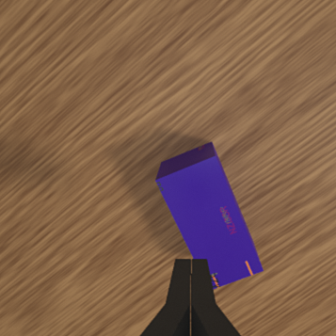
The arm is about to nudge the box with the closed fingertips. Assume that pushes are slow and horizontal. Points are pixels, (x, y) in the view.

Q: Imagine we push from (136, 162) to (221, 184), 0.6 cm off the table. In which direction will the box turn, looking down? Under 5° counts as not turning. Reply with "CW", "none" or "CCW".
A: CW
